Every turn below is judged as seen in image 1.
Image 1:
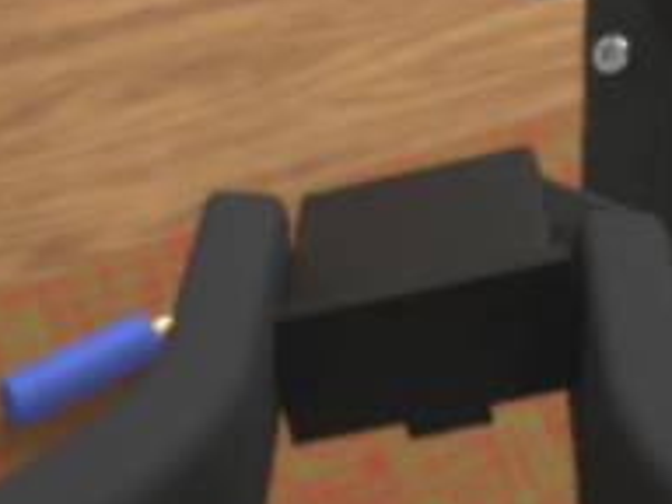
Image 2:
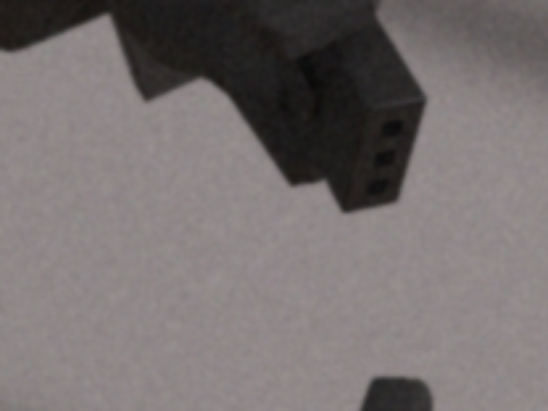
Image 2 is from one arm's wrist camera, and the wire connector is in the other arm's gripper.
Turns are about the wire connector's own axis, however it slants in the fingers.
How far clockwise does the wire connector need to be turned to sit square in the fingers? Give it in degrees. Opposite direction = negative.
16.0
